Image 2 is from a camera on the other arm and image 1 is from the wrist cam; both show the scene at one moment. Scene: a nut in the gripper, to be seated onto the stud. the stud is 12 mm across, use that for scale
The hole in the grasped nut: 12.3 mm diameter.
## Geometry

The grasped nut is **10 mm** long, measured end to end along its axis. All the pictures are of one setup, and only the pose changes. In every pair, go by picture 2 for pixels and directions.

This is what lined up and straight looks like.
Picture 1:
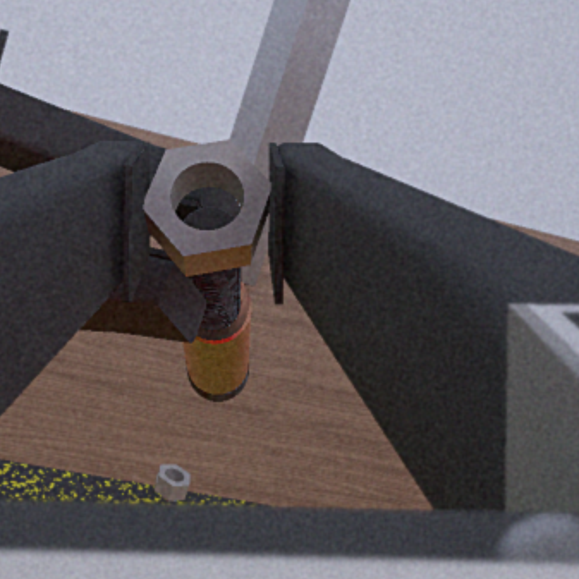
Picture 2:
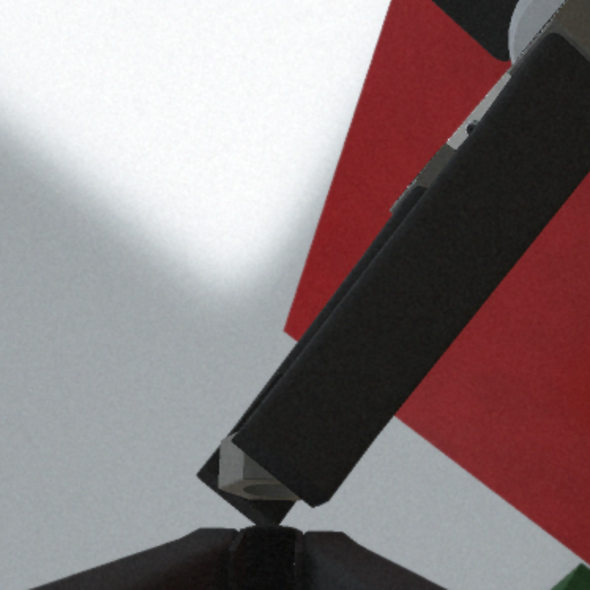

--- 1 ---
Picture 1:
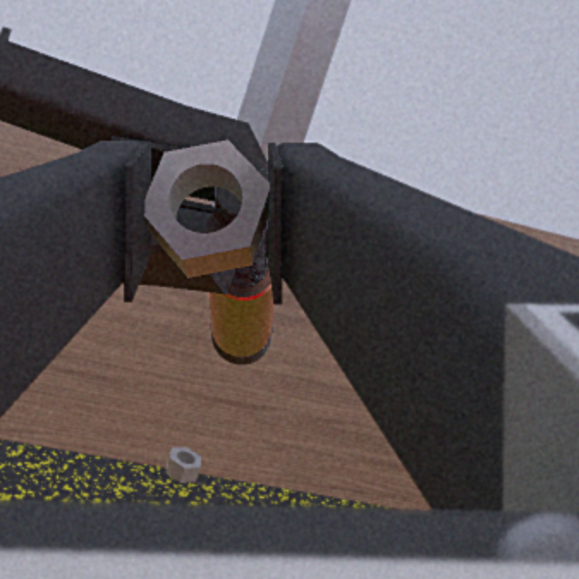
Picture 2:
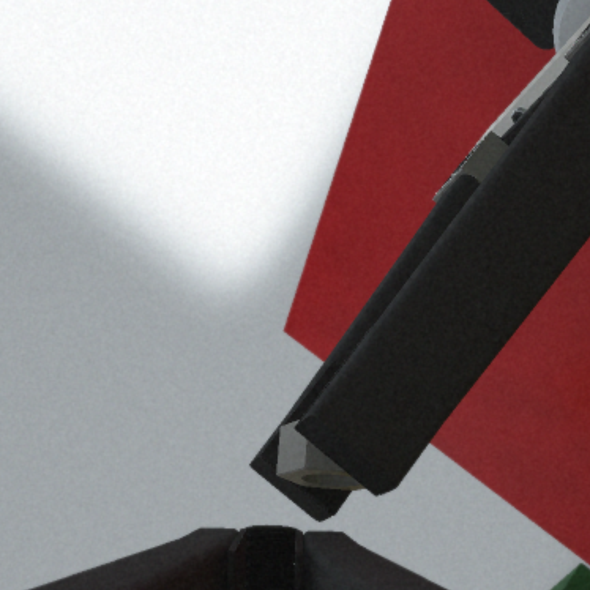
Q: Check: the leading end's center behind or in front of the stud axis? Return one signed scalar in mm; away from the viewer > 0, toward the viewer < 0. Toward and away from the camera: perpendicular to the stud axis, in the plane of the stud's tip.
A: -2.4
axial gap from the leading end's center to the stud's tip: 9.8 mm

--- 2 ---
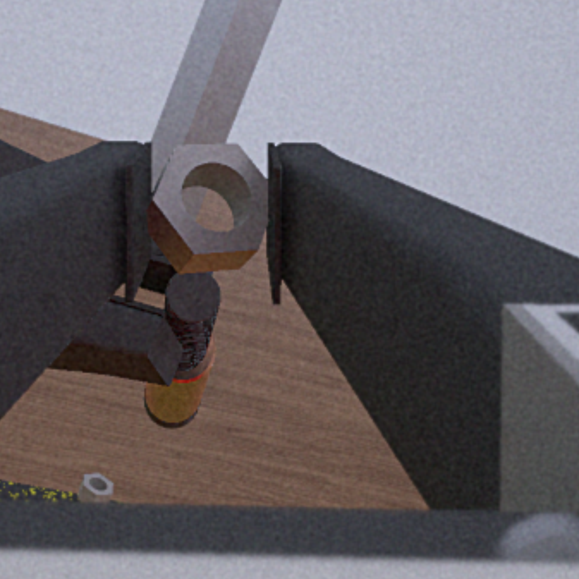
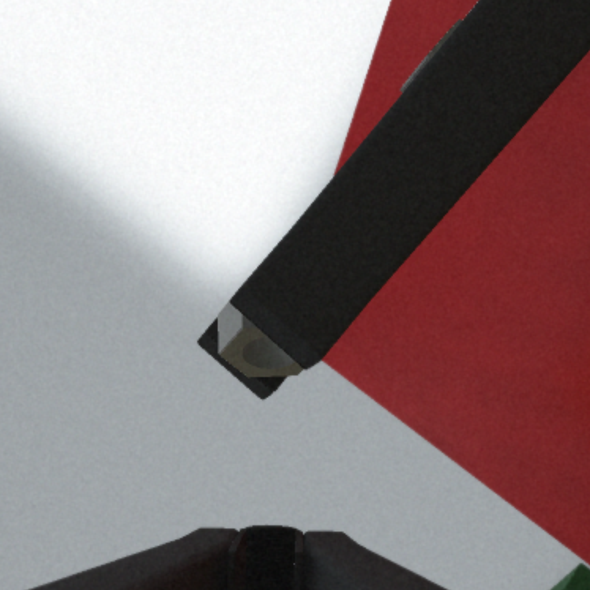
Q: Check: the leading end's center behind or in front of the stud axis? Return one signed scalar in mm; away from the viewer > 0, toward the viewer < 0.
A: -1.7
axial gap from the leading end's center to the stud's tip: 36.7 mm
